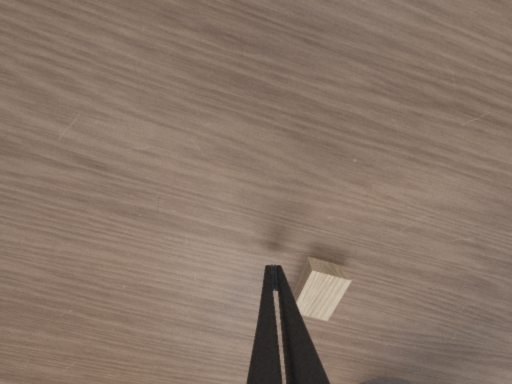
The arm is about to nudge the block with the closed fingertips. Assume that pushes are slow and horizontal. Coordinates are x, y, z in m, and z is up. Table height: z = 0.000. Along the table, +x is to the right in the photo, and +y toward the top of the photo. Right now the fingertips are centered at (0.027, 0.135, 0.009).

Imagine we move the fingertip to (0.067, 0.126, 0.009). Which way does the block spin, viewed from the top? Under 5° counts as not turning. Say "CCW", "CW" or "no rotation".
CW

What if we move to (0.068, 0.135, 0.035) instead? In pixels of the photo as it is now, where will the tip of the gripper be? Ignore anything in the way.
(352, 300)

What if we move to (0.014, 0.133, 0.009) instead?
(253, 270)

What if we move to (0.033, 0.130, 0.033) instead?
(286, 305)
